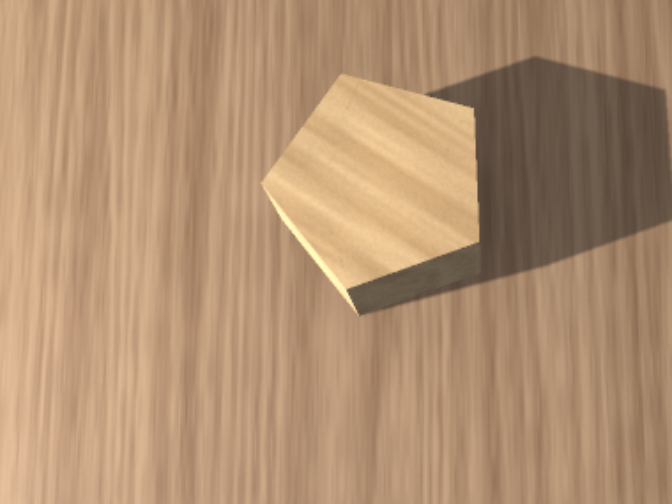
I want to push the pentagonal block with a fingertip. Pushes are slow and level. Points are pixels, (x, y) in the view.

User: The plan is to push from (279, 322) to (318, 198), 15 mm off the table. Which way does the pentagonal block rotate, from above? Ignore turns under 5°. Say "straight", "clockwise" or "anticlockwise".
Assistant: clockwise
